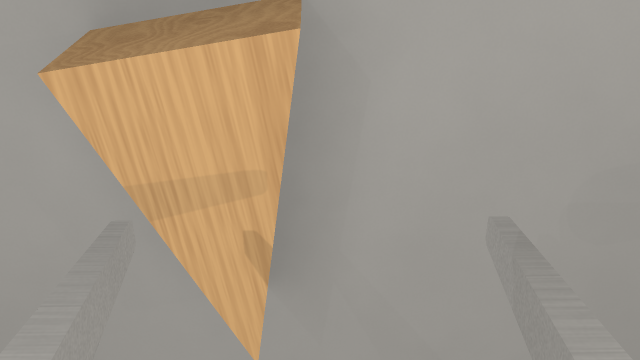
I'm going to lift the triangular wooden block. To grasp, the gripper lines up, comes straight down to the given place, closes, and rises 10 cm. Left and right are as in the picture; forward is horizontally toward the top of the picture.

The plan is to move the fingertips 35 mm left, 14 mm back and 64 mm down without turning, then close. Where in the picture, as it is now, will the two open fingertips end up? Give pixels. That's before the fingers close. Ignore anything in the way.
(79, 159) and (320, 157)

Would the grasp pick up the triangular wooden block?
Yes
